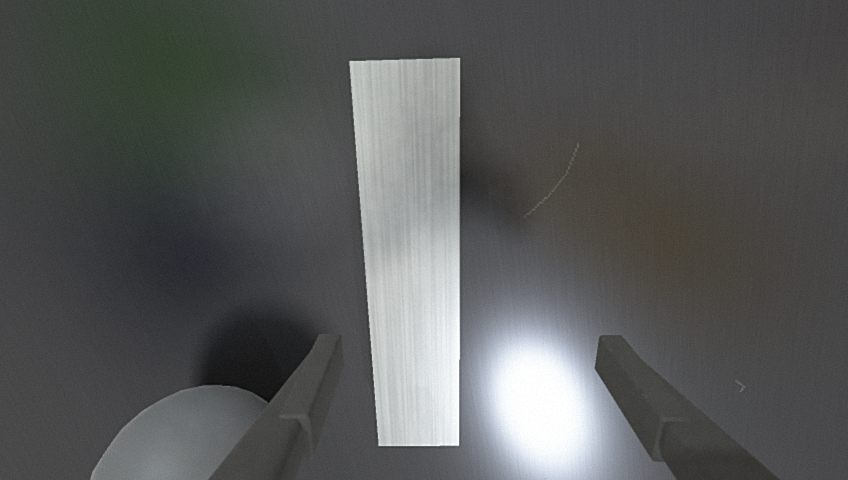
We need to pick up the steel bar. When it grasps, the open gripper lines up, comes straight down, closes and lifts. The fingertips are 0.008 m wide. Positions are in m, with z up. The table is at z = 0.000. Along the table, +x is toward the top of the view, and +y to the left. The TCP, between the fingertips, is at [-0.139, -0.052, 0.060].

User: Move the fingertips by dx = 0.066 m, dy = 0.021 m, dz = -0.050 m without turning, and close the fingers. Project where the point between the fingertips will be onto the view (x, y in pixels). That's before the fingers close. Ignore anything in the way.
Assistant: [399, 92]

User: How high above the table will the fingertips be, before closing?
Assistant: 0.009 m

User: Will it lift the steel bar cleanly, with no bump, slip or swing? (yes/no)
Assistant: no

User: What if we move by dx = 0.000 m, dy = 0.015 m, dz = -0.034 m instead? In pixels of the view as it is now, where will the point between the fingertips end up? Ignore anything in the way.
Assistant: [417, 295]
